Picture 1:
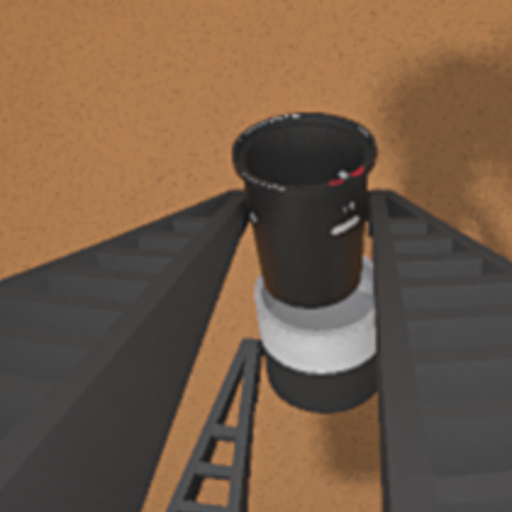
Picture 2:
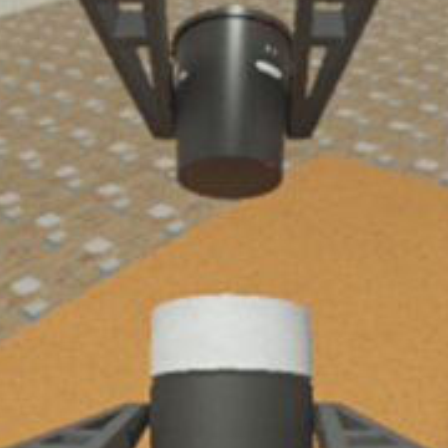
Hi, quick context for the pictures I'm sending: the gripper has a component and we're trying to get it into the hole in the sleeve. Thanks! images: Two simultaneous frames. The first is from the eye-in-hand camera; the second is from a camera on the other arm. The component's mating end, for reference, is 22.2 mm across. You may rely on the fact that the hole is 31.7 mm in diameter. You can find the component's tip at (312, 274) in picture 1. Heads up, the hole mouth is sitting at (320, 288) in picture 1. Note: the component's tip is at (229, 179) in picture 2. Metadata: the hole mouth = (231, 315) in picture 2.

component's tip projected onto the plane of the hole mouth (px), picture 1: (317, 345)

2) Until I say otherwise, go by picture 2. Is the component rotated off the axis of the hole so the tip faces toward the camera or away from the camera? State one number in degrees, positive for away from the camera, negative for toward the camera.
0
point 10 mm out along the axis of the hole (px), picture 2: (232, 272)

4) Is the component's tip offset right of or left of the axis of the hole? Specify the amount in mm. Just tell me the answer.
left, 0.8 mm

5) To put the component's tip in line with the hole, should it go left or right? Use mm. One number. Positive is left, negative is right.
-0.8
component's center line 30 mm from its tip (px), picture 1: (304, 162)

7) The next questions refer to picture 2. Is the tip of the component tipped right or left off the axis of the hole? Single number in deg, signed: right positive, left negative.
0
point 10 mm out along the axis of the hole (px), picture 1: (319, 260)
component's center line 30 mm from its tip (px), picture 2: (232, 58)
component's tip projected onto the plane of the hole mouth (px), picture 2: (228, 291)
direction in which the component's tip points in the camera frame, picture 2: [0.02, 0.92, -0.39]

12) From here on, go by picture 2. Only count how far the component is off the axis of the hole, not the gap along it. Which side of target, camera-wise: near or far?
Near.

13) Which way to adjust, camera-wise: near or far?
Far.
